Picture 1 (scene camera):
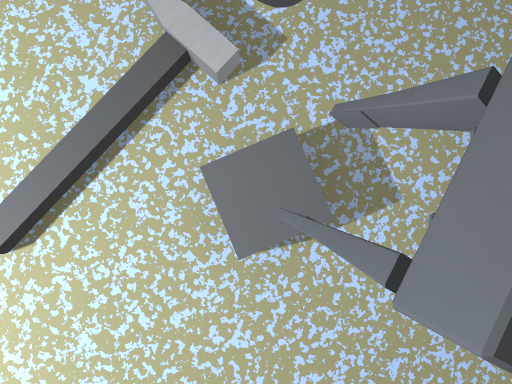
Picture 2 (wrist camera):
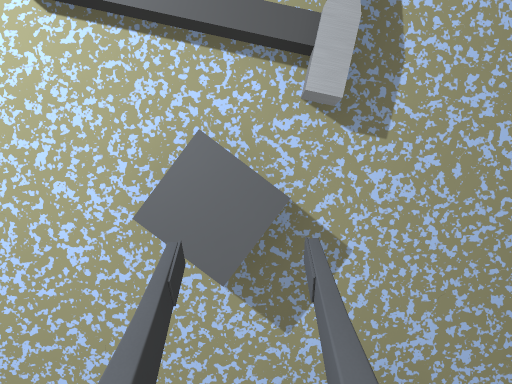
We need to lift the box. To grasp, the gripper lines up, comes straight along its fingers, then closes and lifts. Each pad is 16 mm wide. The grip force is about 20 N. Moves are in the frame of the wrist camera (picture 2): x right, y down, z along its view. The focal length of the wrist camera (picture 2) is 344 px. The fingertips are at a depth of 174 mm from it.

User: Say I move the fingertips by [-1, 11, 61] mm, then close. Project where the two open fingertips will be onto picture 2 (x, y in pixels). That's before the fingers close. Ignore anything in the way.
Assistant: [200, 253] and [289, 250]

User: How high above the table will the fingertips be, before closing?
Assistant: 23 mm

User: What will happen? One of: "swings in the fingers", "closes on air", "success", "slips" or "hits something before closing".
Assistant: hits something before closing
